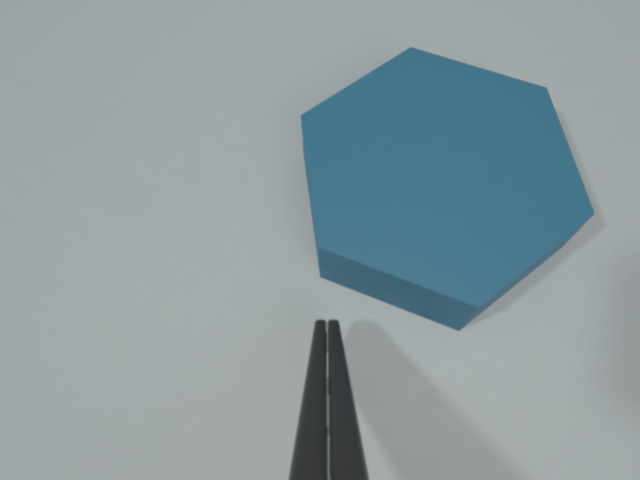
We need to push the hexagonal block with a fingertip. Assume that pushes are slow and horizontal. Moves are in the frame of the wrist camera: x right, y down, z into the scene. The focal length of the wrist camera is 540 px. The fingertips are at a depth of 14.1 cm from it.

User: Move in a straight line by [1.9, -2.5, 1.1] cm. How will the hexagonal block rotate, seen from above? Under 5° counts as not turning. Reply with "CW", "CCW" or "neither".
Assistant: neither
